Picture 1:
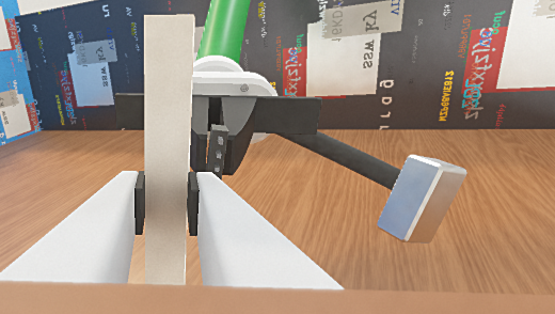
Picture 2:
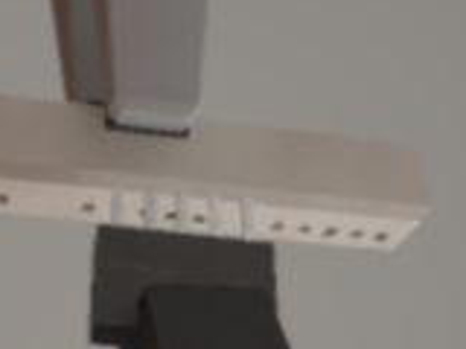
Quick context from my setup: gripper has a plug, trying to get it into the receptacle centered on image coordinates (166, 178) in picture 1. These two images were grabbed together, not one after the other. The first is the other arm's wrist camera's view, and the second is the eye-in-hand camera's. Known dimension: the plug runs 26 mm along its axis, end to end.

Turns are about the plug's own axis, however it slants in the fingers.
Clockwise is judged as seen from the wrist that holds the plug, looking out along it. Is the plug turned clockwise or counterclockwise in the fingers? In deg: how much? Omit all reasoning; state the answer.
Counterclockwise, 4°
